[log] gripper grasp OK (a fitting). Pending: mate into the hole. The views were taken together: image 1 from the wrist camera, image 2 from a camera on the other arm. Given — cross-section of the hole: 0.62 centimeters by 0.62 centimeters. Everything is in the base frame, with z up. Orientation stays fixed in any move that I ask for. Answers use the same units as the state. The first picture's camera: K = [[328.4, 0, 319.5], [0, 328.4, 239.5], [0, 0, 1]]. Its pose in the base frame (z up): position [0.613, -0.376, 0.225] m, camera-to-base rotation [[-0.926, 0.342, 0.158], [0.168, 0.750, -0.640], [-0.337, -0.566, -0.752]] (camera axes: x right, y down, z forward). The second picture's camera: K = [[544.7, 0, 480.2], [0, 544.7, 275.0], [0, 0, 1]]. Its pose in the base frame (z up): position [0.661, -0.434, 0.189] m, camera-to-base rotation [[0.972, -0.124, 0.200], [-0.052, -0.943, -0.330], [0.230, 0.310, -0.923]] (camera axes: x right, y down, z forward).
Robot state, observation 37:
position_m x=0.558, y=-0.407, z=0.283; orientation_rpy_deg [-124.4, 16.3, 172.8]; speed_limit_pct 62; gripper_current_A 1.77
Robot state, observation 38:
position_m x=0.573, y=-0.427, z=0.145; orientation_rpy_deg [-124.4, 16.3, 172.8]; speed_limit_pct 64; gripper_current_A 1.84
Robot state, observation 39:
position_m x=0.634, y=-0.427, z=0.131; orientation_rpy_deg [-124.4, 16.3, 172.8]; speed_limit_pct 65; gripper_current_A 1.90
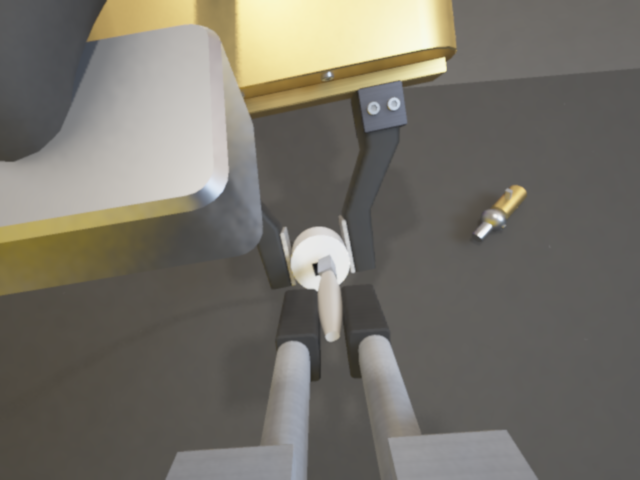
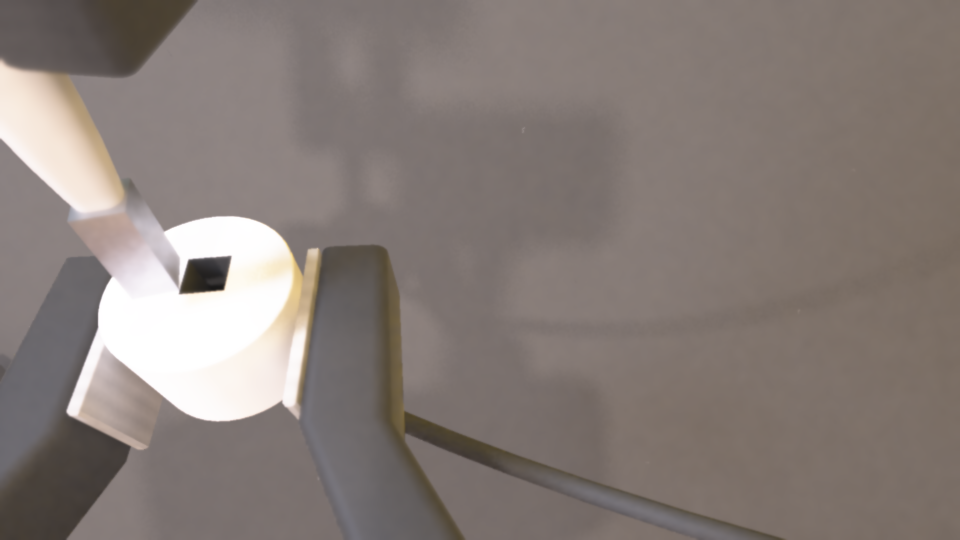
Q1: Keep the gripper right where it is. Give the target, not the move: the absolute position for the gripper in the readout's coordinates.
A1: x=0.634, y=-0.427, z=0.131

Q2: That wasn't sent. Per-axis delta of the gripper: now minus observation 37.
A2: x=0.076, y=-0.020, z=-0.152
